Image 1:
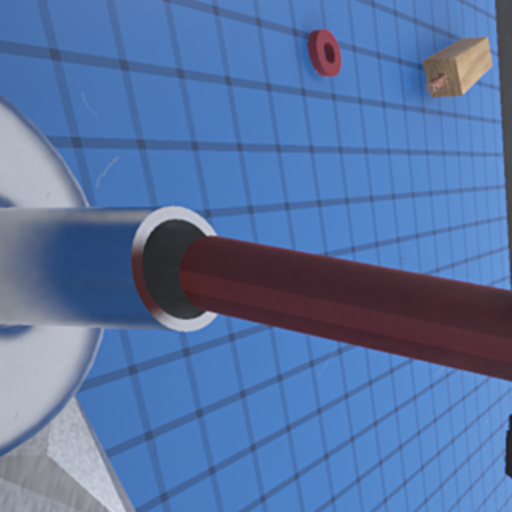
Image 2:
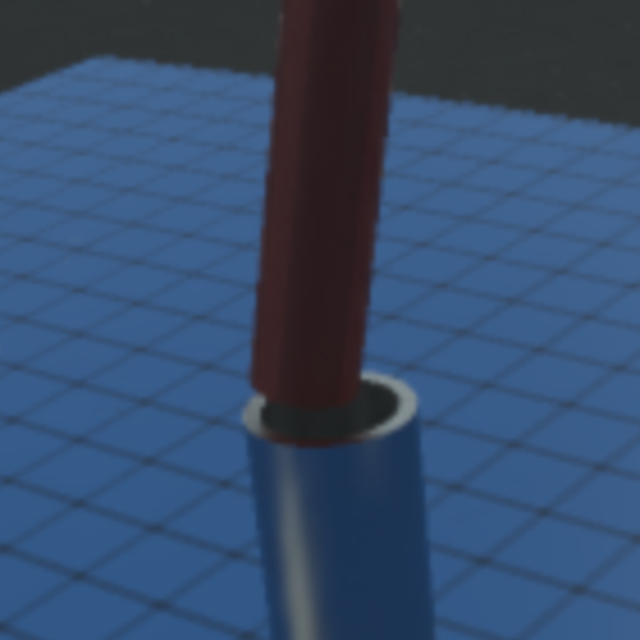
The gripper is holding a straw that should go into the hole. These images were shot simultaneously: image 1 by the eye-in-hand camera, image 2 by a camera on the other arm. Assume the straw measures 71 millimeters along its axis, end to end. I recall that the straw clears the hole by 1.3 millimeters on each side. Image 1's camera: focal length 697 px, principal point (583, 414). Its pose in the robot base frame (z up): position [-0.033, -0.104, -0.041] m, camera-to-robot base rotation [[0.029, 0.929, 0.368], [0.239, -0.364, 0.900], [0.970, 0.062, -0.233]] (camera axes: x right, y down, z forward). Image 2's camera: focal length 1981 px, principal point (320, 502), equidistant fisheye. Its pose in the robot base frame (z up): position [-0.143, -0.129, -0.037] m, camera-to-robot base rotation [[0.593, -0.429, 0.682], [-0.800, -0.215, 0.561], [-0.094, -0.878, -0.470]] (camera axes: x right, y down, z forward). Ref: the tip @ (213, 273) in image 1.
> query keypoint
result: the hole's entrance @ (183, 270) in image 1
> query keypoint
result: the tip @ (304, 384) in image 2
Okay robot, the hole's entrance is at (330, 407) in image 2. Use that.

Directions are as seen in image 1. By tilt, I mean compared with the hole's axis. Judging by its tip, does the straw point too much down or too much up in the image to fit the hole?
up
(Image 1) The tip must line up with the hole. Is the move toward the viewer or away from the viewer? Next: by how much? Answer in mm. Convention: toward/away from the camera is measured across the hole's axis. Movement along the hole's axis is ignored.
Toward, 3.7 mm
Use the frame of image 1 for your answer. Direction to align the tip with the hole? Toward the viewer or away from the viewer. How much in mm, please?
Toward, 3.7 mm
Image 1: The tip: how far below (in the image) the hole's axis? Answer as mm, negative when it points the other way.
0.4
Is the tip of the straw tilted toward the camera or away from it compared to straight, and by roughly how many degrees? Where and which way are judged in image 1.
Away from the camera, 7°
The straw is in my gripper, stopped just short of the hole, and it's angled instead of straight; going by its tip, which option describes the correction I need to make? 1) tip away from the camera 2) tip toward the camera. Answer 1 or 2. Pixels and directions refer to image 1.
2
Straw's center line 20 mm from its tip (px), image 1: (334, 299)
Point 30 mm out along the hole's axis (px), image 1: (396, 273)
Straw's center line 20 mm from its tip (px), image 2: (324, 175)
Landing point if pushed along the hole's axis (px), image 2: (305, 395)
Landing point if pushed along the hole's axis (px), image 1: (206, 273)
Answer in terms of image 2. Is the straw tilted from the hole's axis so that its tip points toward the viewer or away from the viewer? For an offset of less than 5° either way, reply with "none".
none
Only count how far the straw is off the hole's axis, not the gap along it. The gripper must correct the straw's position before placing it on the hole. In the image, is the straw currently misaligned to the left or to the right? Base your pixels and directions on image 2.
To the left
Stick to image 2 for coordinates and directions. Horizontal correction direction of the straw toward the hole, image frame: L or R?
R
